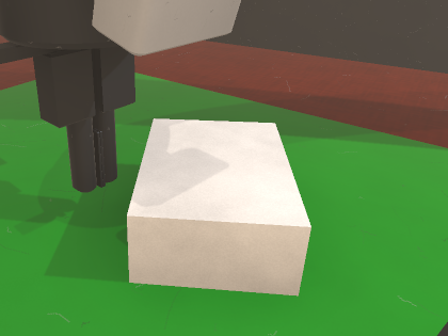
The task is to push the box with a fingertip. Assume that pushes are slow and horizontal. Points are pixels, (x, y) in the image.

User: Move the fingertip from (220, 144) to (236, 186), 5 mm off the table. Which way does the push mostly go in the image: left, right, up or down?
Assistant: down

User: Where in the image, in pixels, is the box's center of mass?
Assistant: (212, 191)

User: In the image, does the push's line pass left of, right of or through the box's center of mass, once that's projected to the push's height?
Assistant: Right of it

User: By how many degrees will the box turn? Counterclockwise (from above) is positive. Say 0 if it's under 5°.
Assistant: -10
